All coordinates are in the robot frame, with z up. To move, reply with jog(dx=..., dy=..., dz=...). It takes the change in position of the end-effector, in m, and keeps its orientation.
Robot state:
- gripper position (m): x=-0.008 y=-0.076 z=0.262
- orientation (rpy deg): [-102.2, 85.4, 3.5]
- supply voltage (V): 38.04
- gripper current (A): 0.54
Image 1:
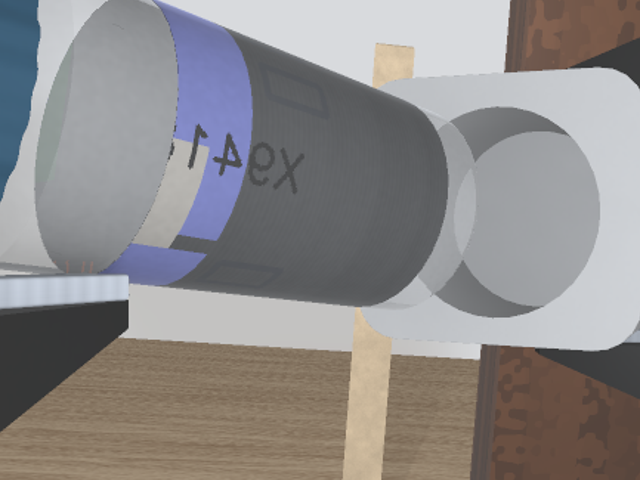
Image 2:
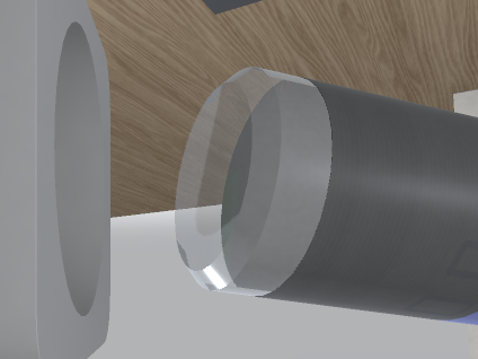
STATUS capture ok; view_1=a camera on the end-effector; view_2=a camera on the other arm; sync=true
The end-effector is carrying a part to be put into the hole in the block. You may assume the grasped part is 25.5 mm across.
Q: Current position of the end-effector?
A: x=-0.008 y=-0.076 z=0.262
